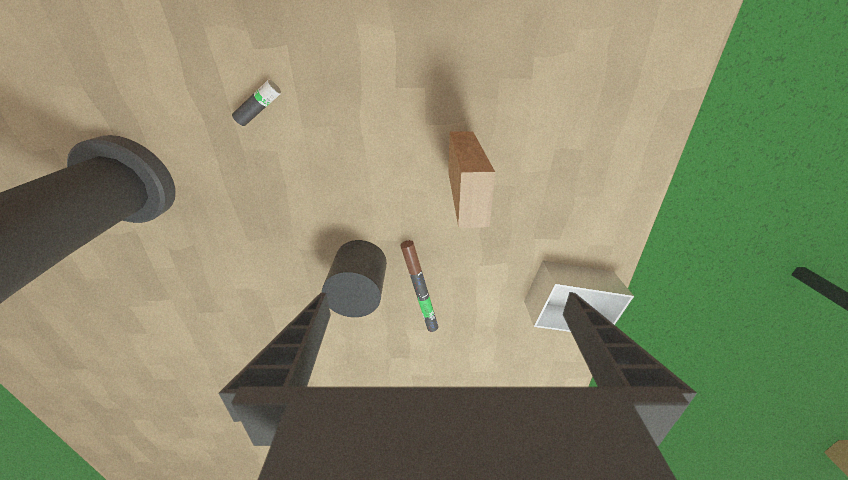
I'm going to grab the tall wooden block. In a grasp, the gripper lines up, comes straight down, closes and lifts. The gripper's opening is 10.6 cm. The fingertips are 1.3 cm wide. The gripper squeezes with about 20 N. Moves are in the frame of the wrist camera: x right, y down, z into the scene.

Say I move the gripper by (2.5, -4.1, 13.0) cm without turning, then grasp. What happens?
The fingers miss it, and close on air.

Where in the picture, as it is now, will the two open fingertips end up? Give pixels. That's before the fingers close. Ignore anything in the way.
(402, 225) and (528, 225)

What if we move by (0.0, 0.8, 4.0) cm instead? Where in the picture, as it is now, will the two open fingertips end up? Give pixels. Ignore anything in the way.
(348, 305) and (535, 304)

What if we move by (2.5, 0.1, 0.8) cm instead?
(386, 303) and (612, 302)
